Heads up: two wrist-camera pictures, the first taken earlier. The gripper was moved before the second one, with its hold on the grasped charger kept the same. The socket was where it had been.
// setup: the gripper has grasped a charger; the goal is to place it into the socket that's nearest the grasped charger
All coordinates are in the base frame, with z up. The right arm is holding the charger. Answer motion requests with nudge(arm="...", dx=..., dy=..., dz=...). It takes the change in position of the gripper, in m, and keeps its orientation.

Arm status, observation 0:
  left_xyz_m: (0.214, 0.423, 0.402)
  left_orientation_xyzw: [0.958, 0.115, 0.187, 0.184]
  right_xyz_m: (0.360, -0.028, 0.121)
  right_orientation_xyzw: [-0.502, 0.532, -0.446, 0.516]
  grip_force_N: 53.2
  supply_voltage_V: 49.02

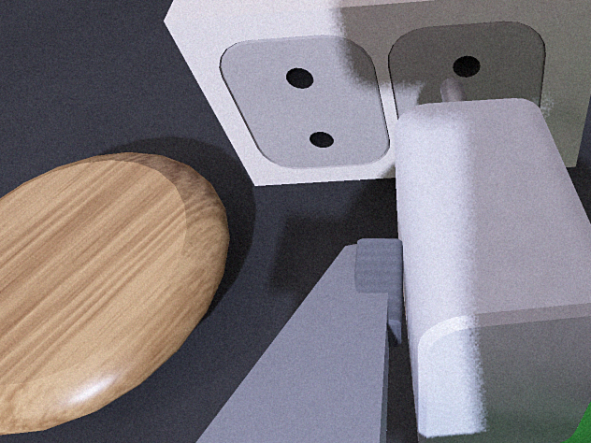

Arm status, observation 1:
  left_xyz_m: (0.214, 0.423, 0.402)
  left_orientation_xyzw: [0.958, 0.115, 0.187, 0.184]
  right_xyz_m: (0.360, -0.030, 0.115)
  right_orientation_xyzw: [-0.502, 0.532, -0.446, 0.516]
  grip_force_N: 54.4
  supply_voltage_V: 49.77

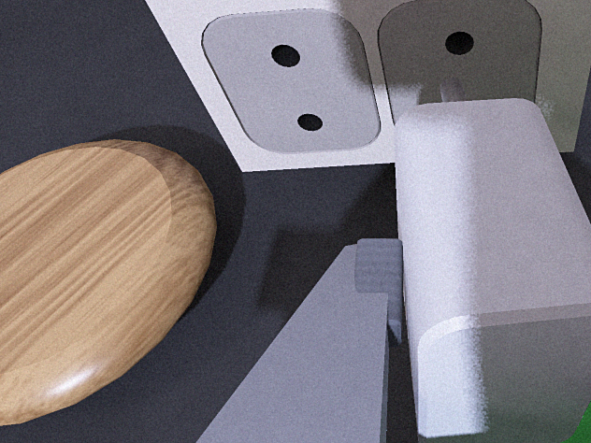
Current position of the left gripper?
(0.214, 0.423, 0.402)
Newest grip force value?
54.4 N
